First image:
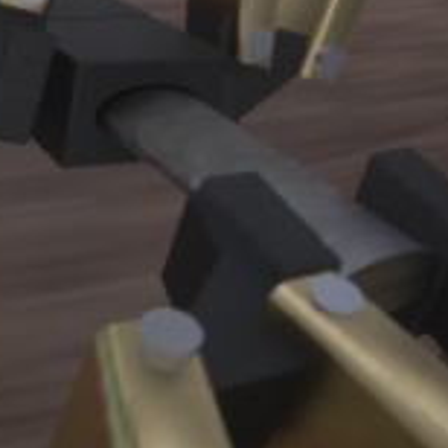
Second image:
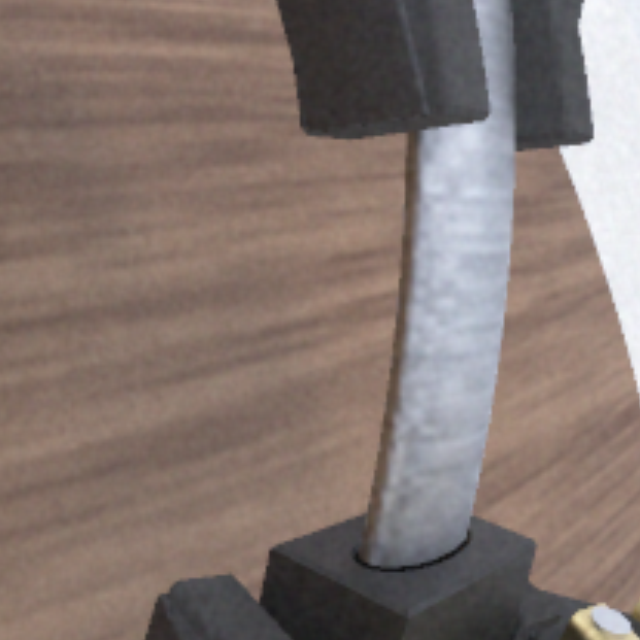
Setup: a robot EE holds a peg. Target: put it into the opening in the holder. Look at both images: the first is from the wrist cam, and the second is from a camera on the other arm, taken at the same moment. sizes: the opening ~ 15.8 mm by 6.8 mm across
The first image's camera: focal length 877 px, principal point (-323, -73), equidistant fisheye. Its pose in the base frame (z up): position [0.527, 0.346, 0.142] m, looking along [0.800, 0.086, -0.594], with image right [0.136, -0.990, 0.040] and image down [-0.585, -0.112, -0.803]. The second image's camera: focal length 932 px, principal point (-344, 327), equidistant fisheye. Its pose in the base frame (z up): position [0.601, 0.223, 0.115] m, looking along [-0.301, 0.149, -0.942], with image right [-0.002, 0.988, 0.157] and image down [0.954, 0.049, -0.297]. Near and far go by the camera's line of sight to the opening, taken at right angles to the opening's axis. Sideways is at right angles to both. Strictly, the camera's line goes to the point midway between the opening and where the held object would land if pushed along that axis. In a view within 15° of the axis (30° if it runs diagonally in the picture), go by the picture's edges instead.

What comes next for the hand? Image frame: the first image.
It's lined up and straight, so slide it straight in.
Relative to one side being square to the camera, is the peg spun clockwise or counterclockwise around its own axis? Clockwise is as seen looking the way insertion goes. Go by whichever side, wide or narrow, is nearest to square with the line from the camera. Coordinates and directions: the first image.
counterclockwise
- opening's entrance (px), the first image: (149, 112)
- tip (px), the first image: (150, 112)
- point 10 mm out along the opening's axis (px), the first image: (188, 140)
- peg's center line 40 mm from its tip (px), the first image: (344, 254)
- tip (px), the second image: (415, 541)
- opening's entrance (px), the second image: (415, 543)
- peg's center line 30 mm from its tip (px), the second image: (463, 161)
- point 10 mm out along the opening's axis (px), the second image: (438, 423)
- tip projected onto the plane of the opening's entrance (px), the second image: (415, 543)
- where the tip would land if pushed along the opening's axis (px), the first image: (149, 112)
